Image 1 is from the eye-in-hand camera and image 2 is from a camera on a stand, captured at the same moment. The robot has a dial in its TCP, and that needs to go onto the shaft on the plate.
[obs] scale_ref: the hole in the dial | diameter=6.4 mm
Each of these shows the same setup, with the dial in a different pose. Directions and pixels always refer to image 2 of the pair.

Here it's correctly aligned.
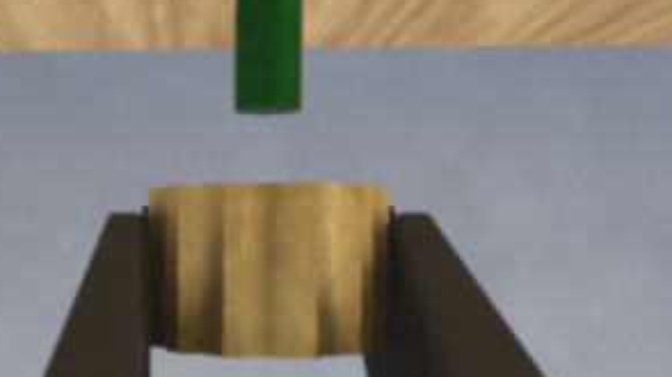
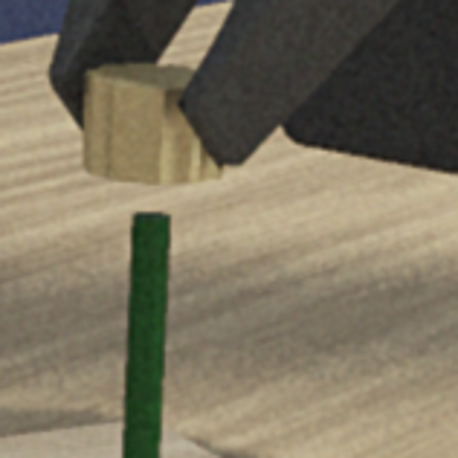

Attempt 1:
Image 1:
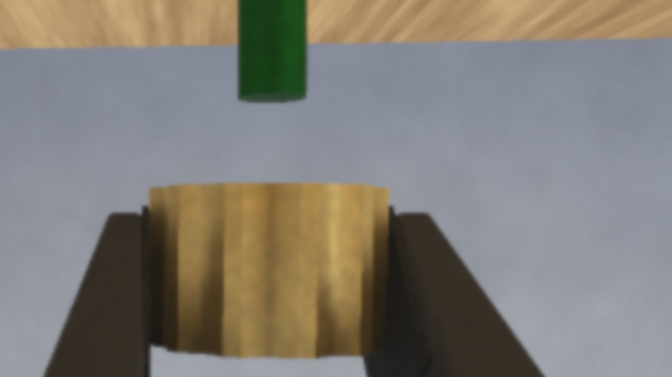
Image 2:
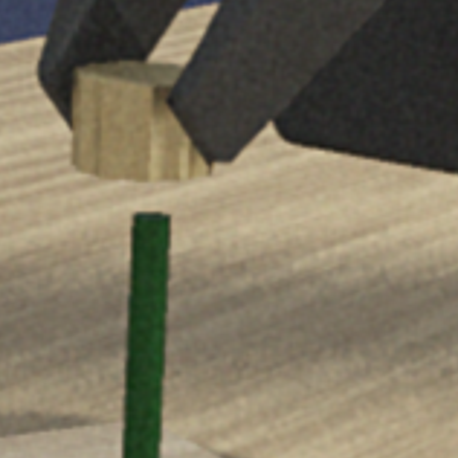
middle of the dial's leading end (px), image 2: [143, 167]
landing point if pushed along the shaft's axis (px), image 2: [141, 218]
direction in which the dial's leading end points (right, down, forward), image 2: [-0.04, 0.99, 0.17]

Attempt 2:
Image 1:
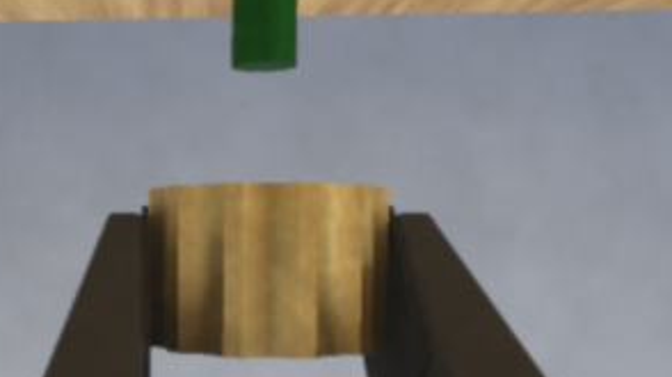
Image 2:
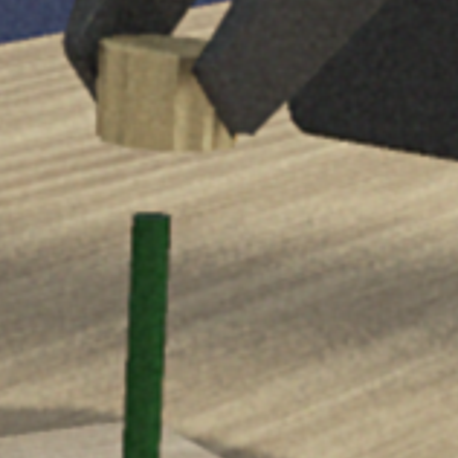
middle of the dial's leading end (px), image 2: [166, 139]
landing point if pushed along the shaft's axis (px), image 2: [163, 212]
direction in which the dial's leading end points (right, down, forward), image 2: [-0.06, 0.99, 0.15]

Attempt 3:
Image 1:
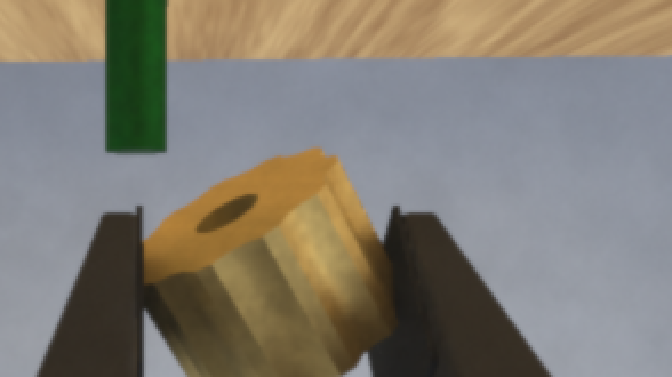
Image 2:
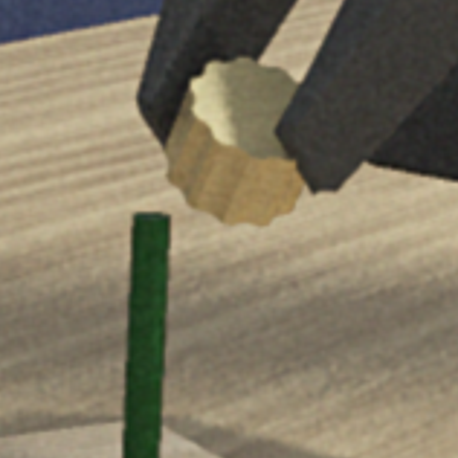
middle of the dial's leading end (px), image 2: [231, 175]
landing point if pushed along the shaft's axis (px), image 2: [229, 215]
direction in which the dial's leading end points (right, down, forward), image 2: [-0.31, 0.71, 0.63]
